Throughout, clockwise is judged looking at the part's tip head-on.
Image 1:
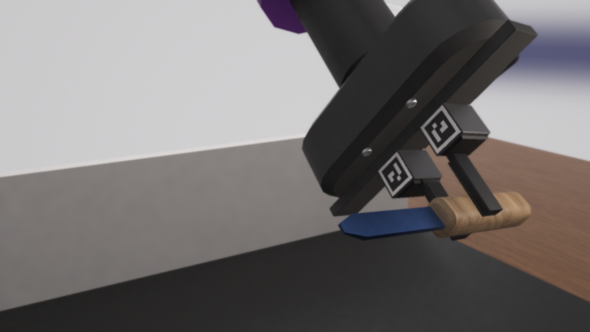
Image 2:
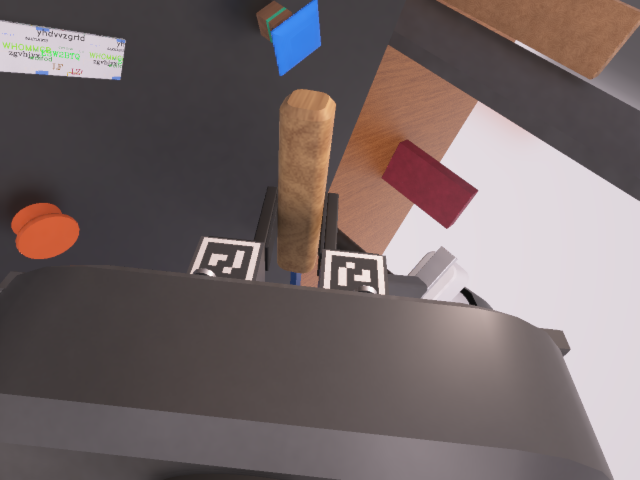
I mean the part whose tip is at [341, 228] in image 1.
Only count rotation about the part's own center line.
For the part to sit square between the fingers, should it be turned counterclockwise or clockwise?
clockwise
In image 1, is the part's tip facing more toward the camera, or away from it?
toward
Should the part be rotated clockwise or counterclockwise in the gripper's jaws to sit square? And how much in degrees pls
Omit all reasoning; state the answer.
8° clockwise
